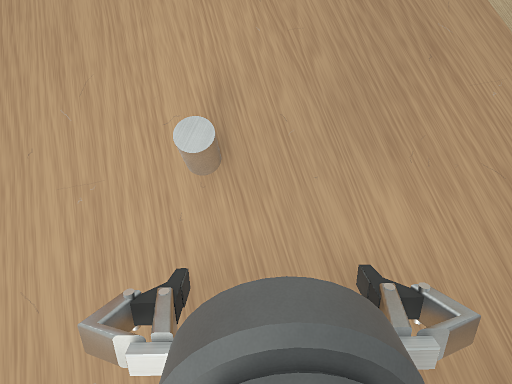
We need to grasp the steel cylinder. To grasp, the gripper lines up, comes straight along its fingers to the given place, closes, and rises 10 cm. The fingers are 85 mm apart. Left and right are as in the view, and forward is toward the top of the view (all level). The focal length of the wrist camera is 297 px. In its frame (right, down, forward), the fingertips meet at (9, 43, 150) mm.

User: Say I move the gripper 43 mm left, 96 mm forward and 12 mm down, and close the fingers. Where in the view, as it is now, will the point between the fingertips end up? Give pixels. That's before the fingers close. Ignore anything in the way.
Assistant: (203, 125)

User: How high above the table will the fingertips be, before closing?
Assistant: 32 mm

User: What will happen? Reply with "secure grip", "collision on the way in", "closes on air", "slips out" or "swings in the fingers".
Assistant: secure grip

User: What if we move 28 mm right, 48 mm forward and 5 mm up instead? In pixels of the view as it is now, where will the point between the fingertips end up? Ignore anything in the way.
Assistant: (323, 184)

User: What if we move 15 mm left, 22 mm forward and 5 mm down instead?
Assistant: (243, 236)

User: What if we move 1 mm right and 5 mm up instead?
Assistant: (276, 275)

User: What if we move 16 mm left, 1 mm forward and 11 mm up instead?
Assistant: (241, 273)

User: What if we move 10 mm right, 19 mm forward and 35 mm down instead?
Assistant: (284, 248)

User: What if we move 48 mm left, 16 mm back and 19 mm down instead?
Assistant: (184, 309)

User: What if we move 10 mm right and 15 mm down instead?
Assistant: (290, 278)

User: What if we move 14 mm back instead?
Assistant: (274, 306)
